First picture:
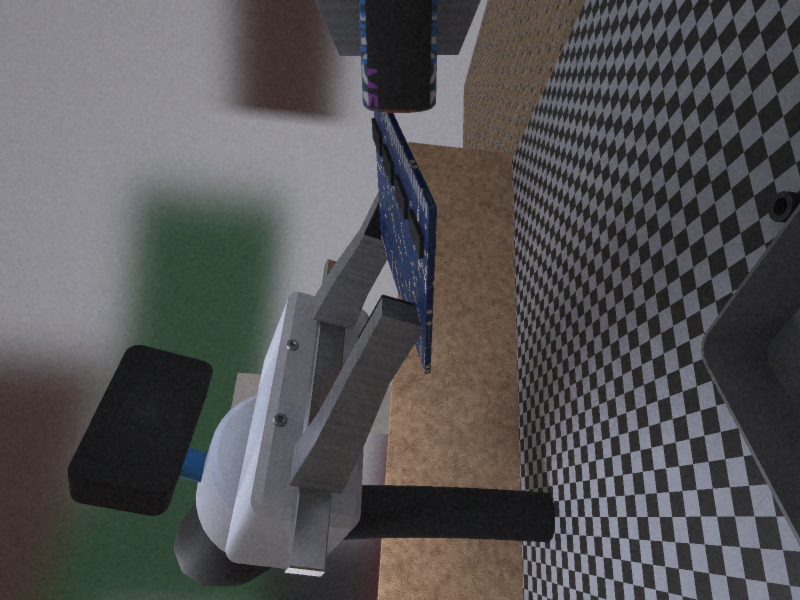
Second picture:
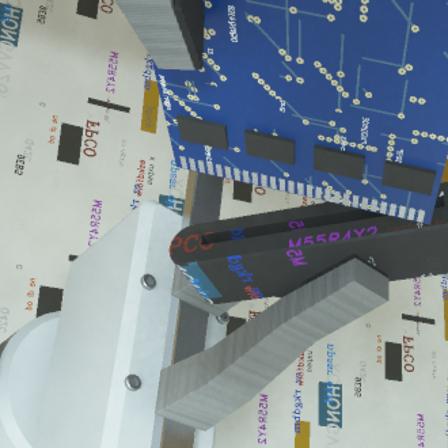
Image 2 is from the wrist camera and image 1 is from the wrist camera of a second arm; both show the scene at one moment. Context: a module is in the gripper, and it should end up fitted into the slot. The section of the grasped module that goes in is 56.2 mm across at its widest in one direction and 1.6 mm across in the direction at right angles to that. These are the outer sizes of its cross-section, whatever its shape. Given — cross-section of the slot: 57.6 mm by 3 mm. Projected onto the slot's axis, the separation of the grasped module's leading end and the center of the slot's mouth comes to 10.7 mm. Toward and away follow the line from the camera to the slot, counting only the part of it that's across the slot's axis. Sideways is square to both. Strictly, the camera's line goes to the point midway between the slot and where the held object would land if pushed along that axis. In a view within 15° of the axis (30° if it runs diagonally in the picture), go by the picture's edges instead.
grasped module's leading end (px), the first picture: [399, 133]
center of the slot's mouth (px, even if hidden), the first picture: [401, 82]
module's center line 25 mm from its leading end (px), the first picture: [401, 220]
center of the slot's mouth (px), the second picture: [316, 221]
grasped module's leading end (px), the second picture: [302, 193]
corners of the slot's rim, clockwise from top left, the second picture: [202, 234], [444, 195], [444, 206], [200, 245]
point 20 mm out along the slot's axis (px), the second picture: [287, 161]
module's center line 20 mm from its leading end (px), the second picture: [301, 122]
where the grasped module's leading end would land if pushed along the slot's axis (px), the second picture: [316, 223]
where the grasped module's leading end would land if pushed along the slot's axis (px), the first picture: [399, 82]

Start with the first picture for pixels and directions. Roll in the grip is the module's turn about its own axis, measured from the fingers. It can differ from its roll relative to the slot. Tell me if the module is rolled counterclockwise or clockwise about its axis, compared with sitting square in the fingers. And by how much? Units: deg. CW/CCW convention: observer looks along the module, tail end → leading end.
clockwise, 13°

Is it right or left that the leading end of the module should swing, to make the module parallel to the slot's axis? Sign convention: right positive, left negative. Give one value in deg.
1

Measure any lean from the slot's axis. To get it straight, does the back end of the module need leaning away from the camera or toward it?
Toward the camera

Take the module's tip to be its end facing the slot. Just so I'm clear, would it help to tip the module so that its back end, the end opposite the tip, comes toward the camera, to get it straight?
Yes

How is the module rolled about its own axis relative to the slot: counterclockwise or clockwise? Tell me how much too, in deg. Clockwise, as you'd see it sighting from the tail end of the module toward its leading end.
clockwise, 13°

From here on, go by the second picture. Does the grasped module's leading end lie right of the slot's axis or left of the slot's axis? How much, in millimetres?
left, 0.2 mm
